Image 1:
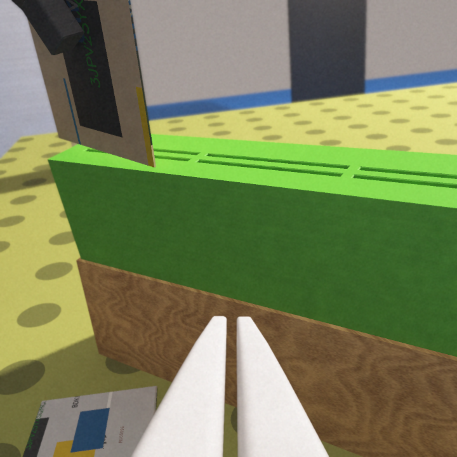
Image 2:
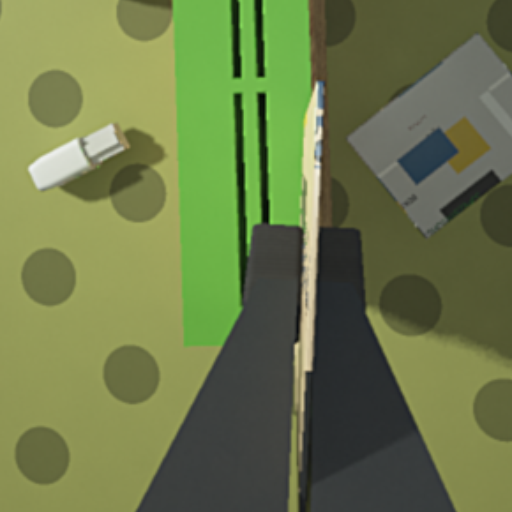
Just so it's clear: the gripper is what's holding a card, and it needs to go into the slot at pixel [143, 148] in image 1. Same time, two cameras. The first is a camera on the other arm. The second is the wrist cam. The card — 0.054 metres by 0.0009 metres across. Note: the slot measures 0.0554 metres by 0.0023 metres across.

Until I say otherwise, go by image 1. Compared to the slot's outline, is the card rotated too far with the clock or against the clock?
with
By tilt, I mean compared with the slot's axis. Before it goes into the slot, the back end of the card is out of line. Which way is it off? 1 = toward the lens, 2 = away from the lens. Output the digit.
1
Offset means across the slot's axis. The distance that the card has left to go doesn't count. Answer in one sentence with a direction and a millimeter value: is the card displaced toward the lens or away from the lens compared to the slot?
It is displaced 6.4 mm toward the lens.
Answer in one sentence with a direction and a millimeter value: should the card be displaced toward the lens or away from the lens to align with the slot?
It should be displaced 6.4 mm away from the lens.
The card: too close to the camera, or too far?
Too close
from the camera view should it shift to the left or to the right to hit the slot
to the right
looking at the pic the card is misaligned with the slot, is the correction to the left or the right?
to the right
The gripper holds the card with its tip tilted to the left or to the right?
The tip is tilted to the left.
